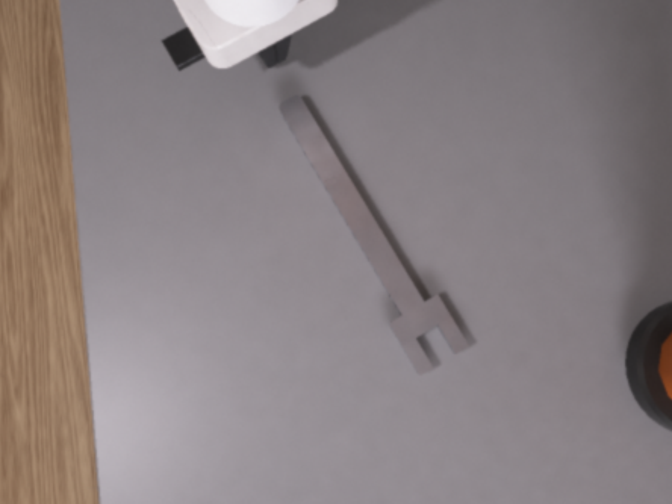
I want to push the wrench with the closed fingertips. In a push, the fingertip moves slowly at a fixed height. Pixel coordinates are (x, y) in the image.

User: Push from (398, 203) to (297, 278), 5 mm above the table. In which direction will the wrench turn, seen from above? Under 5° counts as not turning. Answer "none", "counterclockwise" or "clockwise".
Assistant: counterclockwise
